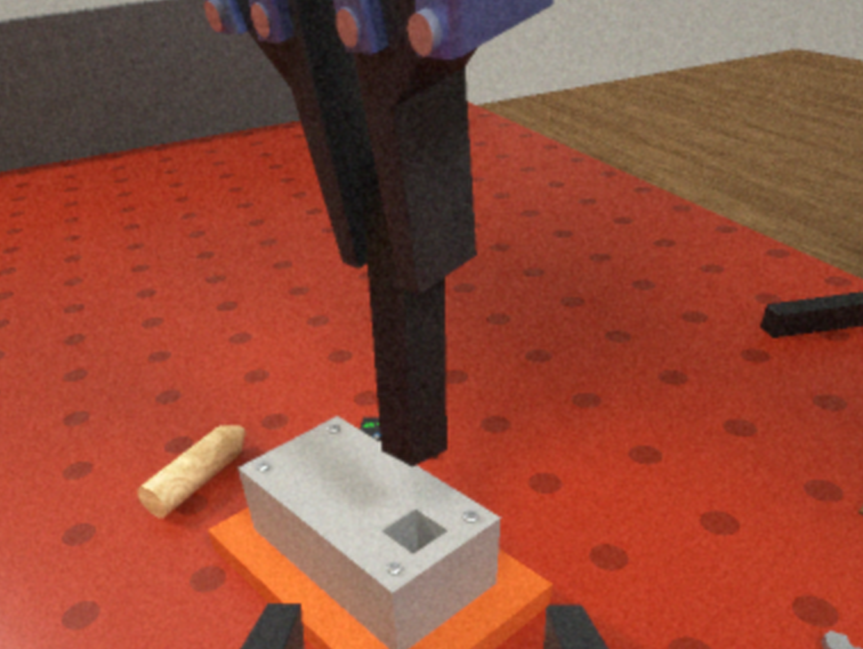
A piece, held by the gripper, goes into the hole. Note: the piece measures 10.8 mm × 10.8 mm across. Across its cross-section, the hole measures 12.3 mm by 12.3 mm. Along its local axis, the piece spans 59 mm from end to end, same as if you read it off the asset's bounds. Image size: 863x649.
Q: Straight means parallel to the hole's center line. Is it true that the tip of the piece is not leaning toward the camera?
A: No
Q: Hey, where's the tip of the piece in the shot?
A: (414, 452)
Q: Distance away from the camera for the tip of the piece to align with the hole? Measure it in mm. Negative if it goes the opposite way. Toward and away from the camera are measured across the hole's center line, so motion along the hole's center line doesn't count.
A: 3.1
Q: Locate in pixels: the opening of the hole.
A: (414, 529)
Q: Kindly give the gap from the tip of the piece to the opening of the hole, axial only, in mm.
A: 27.1 mm
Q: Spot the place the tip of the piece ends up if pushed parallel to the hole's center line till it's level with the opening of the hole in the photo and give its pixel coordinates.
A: (418, 537)
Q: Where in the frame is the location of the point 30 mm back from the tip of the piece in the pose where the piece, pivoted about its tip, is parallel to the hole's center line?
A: (408, 331)
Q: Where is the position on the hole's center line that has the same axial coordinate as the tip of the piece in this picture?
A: (410, 444)
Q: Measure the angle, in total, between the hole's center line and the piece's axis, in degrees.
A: 8.0 deg
